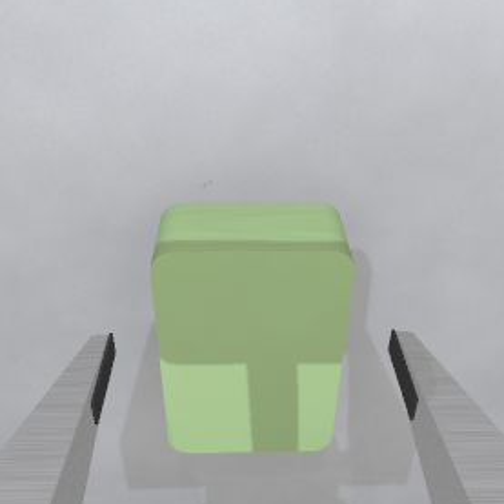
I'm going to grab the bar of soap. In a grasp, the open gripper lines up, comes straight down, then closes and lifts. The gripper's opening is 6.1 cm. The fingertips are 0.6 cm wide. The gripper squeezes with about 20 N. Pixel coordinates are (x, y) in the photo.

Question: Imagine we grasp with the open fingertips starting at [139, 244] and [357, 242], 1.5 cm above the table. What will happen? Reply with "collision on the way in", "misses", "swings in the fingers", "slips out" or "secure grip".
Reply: secure grip
